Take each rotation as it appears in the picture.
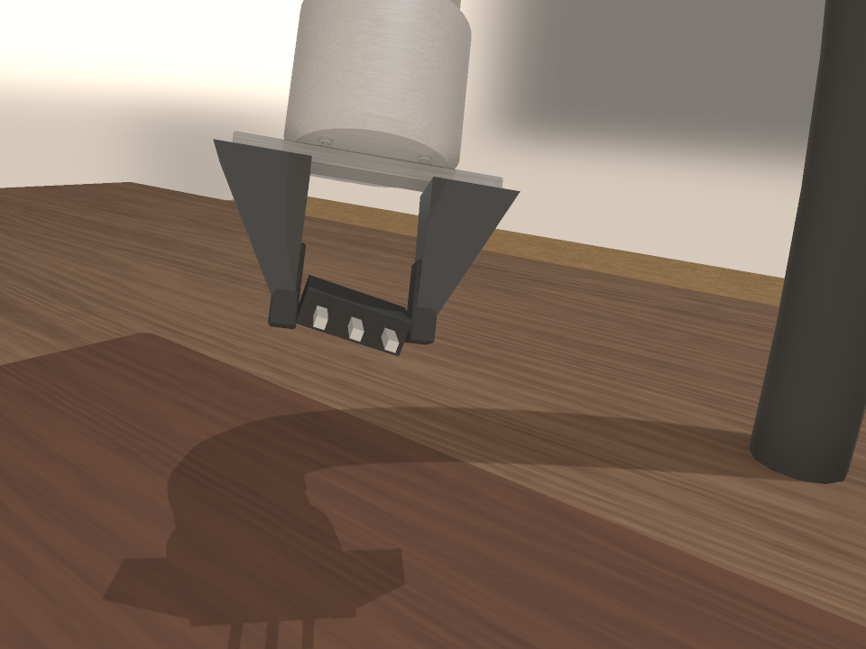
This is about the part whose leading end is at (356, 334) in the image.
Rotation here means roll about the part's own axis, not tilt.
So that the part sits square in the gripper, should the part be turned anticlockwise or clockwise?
Anticlockwise
